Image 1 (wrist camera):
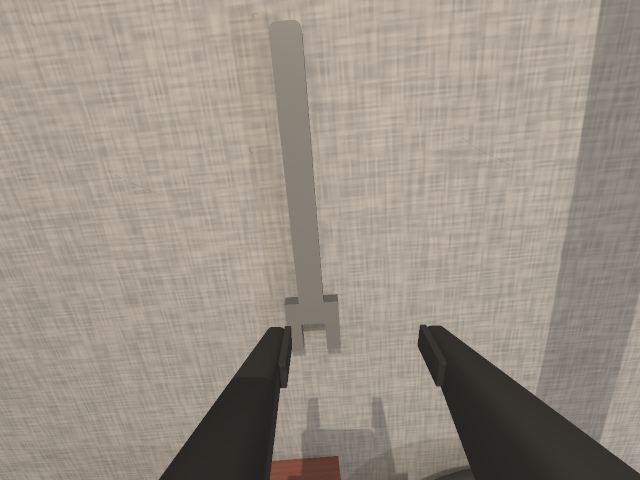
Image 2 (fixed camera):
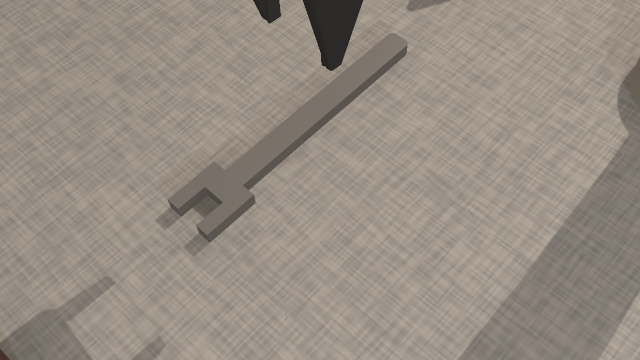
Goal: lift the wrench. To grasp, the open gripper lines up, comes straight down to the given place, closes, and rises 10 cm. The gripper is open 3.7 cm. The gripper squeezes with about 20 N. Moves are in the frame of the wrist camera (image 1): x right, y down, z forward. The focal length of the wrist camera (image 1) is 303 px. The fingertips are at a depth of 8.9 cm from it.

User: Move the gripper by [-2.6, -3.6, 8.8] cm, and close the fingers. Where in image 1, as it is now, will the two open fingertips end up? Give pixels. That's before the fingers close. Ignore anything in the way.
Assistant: [260, 226] and [324, 225]

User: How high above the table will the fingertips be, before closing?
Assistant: 0.5 cm

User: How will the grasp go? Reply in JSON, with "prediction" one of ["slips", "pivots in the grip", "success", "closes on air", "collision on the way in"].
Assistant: {"prediction": "success"}
